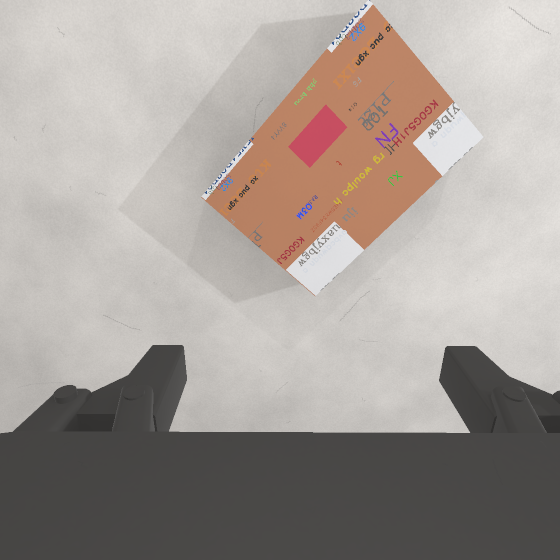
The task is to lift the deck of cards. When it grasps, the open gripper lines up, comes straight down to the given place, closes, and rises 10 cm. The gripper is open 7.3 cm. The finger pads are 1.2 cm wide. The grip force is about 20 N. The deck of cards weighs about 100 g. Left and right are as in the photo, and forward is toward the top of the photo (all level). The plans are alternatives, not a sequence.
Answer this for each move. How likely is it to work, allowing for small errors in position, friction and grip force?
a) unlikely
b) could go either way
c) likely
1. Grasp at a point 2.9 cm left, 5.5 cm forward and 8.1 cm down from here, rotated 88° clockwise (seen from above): a
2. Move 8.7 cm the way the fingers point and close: a
